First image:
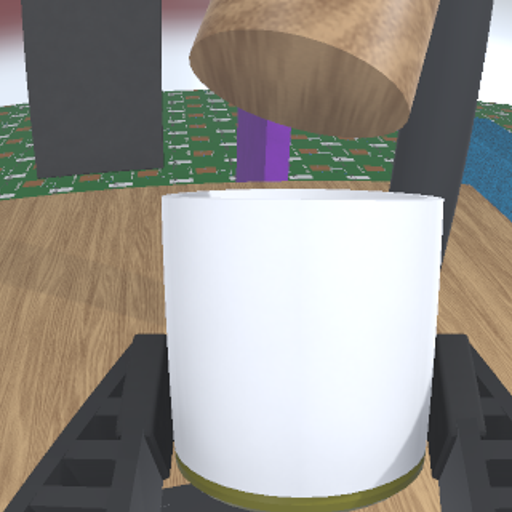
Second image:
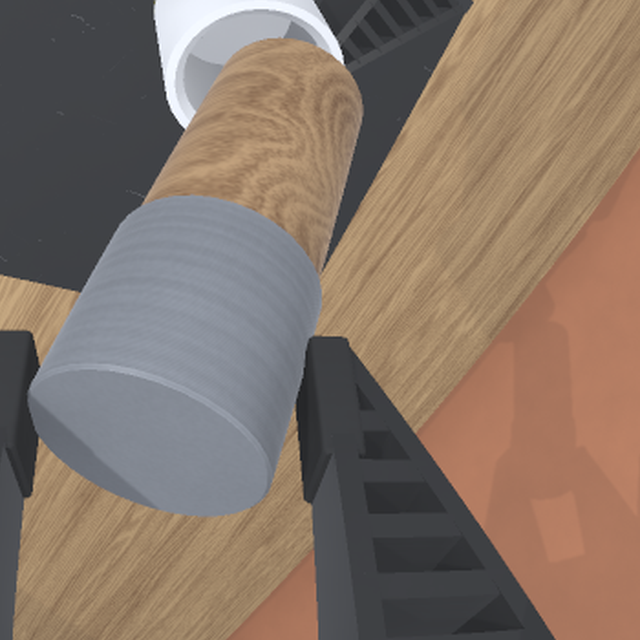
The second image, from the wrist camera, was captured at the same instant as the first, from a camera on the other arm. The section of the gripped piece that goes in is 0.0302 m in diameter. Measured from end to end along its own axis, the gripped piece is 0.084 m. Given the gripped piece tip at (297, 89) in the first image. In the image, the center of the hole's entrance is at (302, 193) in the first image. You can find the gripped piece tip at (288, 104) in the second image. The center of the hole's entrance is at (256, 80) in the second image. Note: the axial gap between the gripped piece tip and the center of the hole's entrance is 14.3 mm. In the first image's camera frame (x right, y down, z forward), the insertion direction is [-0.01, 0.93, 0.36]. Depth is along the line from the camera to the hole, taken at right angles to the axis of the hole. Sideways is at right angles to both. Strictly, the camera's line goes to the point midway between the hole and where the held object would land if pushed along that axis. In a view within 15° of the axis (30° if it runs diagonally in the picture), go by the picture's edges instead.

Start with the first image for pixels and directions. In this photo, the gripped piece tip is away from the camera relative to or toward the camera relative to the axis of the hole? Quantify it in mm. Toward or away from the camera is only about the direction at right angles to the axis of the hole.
toward, 4.8 mm
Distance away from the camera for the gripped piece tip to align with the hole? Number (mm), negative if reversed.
4.8
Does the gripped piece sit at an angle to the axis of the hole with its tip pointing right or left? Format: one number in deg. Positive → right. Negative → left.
-15
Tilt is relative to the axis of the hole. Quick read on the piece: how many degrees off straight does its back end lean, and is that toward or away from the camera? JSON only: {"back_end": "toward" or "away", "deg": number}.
{"back_end": "away", "deg": 18}
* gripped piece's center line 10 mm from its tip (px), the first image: (317, 29)
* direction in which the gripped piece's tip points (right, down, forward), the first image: [-0.27, 0.96, 0.06]
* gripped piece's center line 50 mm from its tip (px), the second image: (220, 265)
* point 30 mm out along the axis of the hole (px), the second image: (282, 159)
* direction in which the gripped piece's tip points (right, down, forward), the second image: [0.31, -0.80, 0.51]
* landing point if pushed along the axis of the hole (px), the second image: (275, 70)
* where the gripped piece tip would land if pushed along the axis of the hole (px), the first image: (296, 194)
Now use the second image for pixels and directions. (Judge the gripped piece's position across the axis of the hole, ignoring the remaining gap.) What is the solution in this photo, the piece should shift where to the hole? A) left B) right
A
